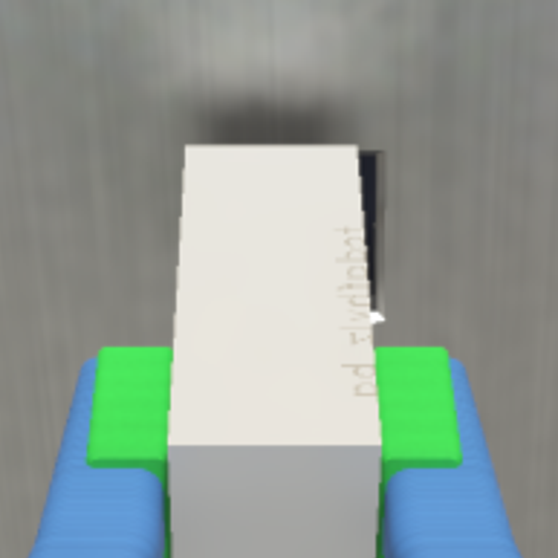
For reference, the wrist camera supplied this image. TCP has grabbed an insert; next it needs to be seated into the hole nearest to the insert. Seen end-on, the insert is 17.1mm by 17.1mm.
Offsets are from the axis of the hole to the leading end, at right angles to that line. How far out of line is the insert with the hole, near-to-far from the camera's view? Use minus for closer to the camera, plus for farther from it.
-5.7 mm
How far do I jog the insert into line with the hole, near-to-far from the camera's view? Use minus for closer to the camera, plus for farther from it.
+5.7 mm
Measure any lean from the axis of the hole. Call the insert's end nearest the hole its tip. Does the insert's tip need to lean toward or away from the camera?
It needs to lean away from the camera.
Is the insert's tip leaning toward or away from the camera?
It's leaning toward the camera.
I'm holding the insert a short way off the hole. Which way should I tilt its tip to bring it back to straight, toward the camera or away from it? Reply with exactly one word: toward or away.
away
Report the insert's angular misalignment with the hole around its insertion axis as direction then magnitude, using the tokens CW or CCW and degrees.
CW 1.9
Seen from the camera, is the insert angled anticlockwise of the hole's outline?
No
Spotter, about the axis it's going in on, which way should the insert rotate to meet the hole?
Counterclockwise
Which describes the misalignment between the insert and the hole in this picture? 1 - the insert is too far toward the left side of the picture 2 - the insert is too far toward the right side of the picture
1
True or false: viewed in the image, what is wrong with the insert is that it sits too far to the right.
False
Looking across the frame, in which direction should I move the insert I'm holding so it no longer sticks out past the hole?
To the right.
